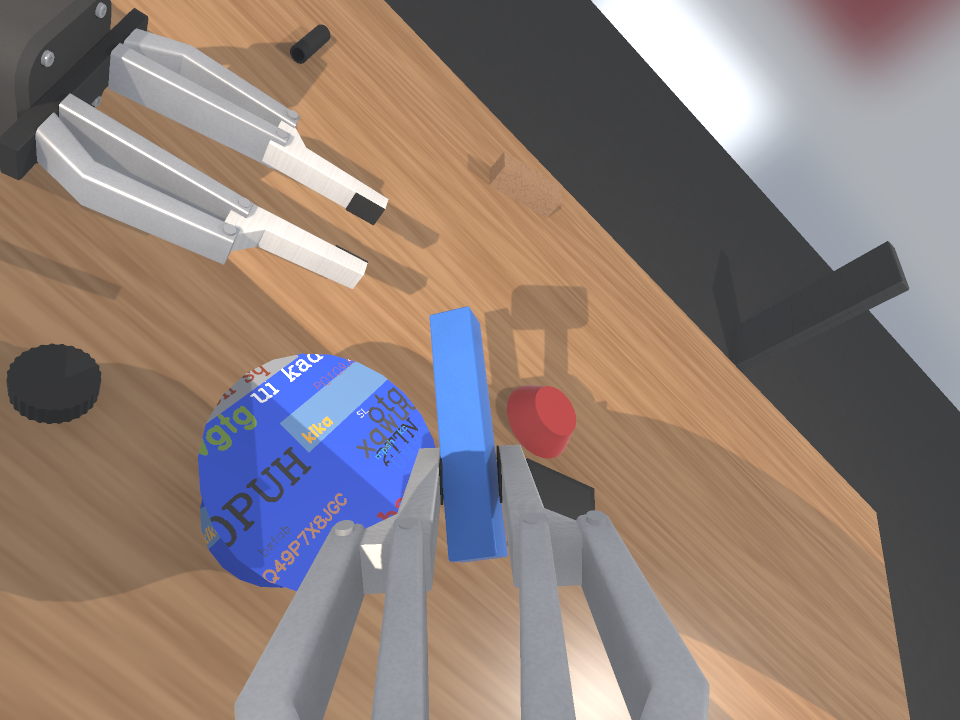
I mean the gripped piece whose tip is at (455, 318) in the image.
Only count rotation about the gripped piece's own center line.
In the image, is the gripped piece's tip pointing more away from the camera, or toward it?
away
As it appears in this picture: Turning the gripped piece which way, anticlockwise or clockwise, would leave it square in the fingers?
clockwise
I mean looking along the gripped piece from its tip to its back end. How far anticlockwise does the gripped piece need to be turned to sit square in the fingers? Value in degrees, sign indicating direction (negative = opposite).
16
